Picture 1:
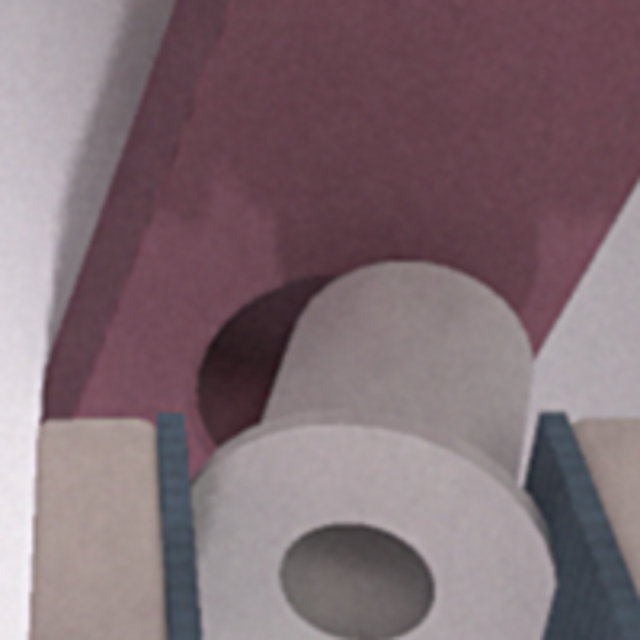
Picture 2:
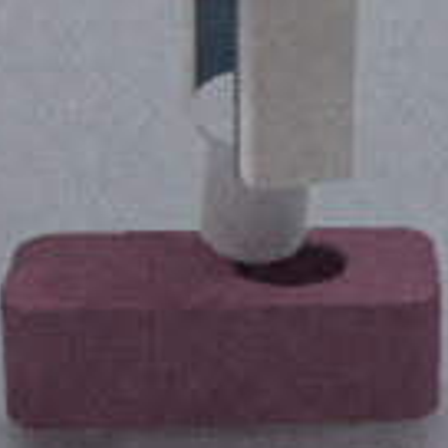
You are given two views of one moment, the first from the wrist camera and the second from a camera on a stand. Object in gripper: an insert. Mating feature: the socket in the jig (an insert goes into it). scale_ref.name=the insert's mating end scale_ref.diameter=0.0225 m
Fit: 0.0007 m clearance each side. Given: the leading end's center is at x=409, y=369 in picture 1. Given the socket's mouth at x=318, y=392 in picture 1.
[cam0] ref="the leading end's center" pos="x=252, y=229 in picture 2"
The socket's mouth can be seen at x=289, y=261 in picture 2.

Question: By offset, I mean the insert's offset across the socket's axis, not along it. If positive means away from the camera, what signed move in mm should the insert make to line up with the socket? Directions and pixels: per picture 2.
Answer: -5.3 mm
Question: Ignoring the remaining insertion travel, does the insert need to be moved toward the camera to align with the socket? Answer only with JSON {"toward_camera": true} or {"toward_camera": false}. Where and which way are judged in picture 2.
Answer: {"toward_camera": true}
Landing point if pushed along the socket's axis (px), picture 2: x=252, y=252
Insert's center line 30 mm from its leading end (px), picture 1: x=358, y=575
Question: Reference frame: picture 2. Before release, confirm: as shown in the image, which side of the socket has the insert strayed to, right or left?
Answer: Left
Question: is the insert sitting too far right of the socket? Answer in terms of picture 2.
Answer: no
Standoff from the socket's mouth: 5.4 mm
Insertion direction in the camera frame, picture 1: [-0.02, -0.63, 0.77]
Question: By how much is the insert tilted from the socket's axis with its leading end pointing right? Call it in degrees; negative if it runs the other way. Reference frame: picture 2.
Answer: -7
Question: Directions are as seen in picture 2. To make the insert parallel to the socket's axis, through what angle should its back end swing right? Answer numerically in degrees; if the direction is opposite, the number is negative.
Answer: -7
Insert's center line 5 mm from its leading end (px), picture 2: x=254, y=210
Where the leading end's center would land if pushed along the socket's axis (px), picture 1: x=400, y=339
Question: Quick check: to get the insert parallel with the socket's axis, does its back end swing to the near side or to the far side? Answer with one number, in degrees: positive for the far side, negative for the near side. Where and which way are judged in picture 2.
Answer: 15
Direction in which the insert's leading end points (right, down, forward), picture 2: [-0.14, 0.84, 0.52]
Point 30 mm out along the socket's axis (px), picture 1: x=359, y=589
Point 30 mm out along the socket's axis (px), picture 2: x=287, y=128
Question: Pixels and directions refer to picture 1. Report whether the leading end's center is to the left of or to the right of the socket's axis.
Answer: Right
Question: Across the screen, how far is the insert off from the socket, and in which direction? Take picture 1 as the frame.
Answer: 8.8 mm to the right
